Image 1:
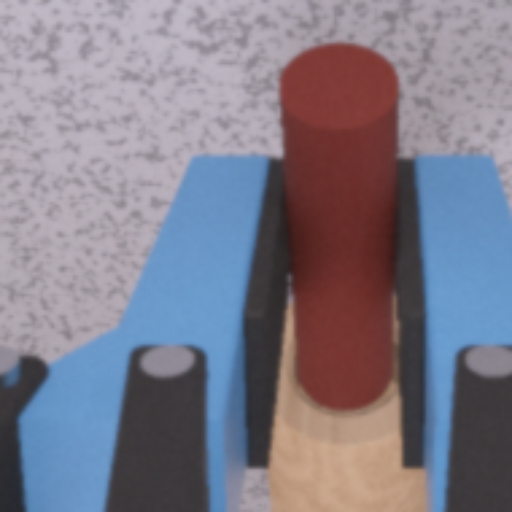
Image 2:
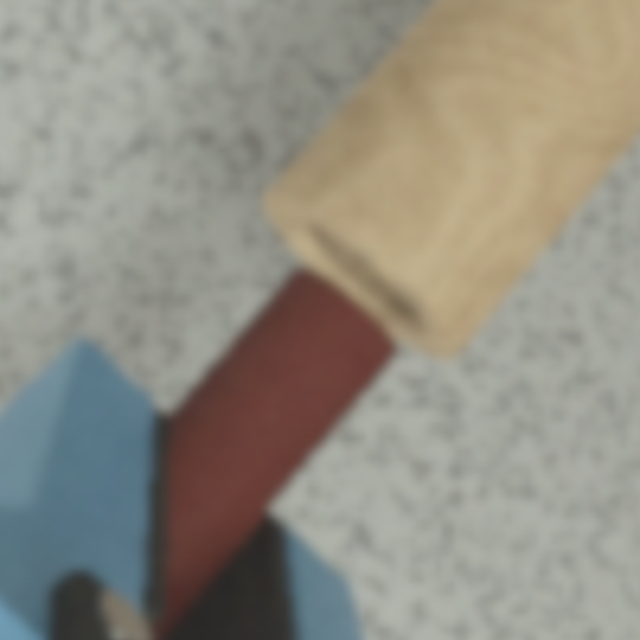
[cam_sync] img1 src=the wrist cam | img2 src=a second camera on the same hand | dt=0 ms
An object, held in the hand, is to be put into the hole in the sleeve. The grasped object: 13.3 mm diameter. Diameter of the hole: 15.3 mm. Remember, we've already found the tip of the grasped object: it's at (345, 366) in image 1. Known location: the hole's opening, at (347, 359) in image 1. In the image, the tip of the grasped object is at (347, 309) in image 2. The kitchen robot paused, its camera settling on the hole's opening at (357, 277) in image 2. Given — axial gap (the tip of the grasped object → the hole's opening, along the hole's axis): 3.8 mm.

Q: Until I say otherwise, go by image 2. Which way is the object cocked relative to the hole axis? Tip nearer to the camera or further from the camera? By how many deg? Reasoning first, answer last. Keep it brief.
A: If it were straight, the object would be seen about 79° from end-on
It's seen about 79° from end-on
Its tail end leans 79 - 79 = 0°
Answer: 0°
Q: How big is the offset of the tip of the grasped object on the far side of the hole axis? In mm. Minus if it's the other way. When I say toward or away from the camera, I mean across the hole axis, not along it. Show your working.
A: Image 2: tip at (347, 309), hole at (357, 277)
Image 1: tip at (345, 366), hole at (347, 359)
Let g be the gap along the axis, d the offset away from image 2's camera, and s the offset to the right in image 2
s ≈ 1.3 mm
In image 2 it looks 3.1 mm out along the axis: 0.98 g + 0.21 d = 3.1
In image 1 it looks -0.8 mm out along the axis: 0.54 g + 0.8 d - 0.25 s = -0.8
Solving: g = 3.8 mm, d = -3.2 mm
Answer: -3.2
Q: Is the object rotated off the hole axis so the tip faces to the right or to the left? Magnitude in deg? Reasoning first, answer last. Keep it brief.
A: Tip at (347, 309)
20 mm back along its center line: (215, 464)
If it were straight, that would be at (215, 464)
The difference has a component of 0.0 px to the right
At about 10.49 px/mm, that's 0.0 / 10.49 = 0.0 mm
Its tail end leans asin(0.0 / 20) = 0° that way
Answer: 0°
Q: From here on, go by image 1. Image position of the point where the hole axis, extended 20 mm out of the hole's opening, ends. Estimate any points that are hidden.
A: (345, 272)
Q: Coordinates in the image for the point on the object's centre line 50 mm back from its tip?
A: (339, 112)
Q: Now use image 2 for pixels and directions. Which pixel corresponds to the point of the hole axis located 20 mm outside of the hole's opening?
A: (229, 428)
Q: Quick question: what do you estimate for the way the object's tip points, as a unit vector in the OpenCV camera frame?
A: [0.66, -0.72, 0.22]
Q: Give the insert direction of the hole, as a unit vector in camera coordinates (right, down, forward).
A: [0.66, -0.72, 0.22]
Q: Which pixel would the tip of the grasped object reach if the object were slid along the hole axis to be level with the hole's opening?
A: (371, 280)
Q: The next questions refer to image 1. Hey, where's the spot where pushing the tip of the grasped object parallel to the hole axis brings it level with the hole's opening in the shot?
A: (345, 382)
